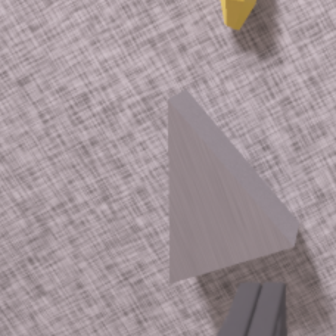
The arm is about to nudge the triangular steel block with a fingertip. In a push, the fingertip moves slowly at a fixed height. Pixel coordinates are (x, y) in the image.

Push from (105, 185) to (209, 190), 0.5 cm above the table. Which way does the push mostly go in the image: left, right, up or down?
right

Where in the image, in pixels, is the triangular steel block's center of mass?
(218, 201)

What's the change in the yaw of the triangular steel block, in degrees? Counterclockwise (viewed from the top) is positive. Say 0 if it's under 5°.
0
